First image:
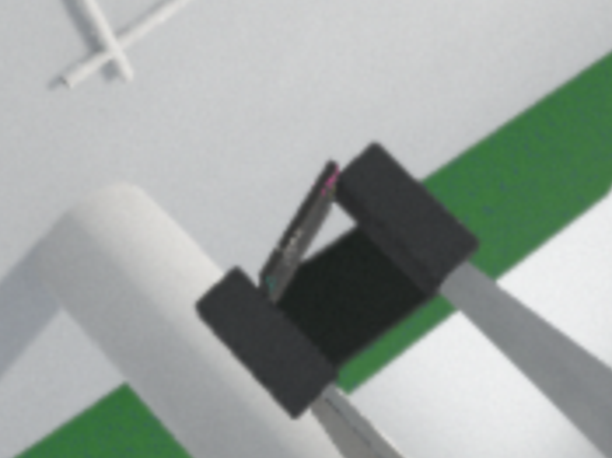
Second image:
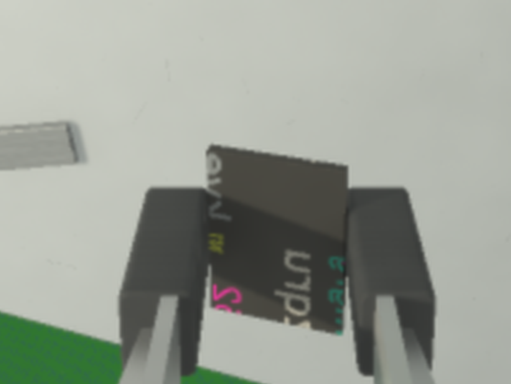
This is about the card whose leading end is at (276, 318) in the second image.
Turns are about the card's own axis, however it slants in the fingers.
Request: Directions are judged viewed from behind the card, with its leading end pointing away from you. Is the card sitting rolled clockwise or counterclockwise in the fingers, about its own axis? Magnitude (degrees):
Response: 16 degrees clockwise
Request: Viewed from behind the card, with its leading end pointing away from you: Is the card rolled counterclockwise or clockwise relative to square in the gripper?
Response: Clockwise
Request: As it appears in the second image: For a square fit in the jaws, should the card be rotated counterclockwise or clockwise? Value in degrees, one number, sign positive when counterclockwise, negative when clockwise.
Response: 16
